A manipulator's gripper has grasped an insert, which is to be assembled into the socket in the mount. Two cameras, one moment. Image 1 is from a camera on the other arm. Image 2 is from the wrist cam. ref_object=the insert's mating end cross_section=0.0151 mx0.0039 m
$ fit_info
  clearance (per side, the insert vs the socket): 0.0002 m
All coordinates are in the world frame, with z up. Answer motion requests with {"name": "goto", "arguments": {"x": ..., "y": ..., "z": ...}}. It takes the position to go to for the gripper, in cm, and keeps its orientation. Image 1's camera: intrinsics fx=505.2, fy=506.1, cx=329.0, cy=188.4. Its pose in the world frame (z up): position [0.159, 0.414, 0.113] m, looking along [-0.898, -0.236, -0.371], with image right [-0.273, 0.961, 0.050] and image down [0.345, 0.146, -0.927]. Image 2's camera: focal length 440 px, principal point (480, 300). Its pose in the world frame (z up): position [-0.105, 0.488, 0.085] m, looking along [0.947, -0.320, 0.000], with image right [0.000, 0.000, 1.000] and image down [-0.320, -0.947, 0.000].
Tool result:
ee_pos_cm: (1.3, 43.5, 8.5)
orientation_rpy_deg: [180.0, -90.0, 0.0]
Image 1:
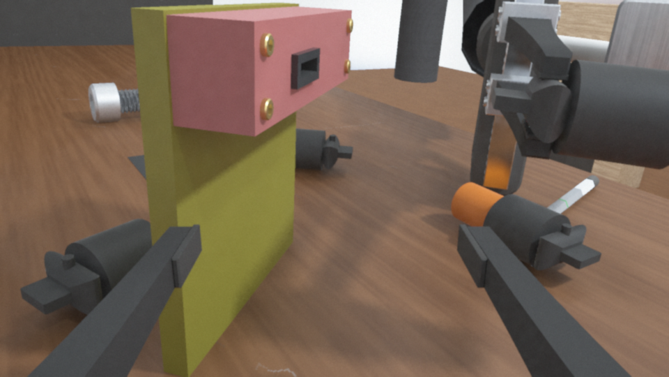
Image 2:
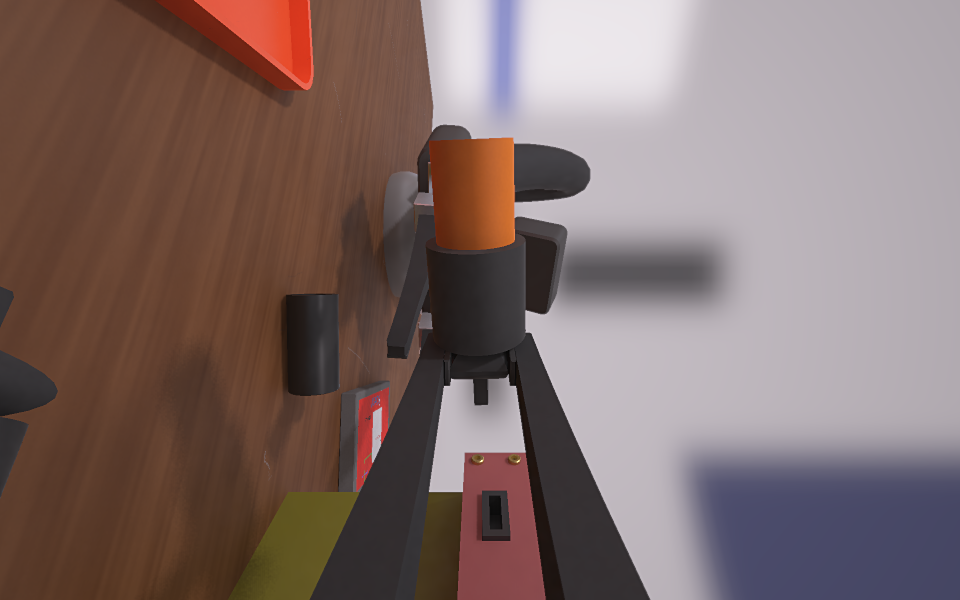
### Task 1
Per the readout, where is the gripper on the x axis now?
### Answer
1.3
